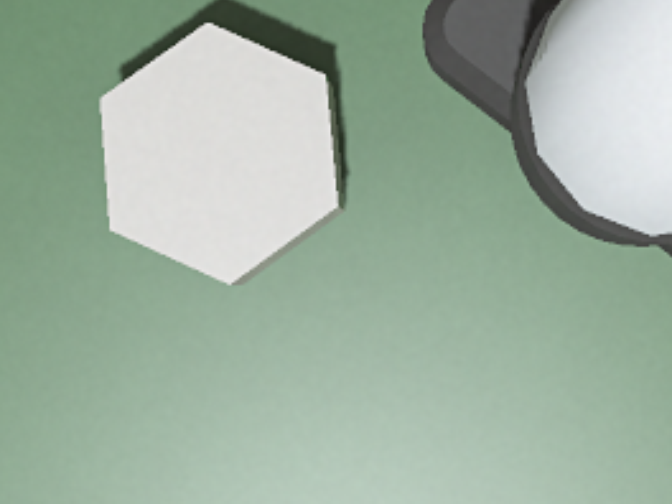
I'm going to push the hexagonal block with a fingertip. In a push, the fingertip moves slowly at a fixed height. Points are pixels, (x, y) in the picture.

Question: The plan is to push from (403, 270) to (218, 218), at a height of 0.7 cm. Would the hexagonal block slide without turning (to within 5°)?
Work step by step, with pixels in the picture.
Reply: In the picture, it goes mostly left.
The center of mass is at (226, 156). Projected to the push's height, it's at (230, 159).
The push's line passes below the center of mass.
Pushing left, below the center of mass, turns it clockwise.
Answer: No.
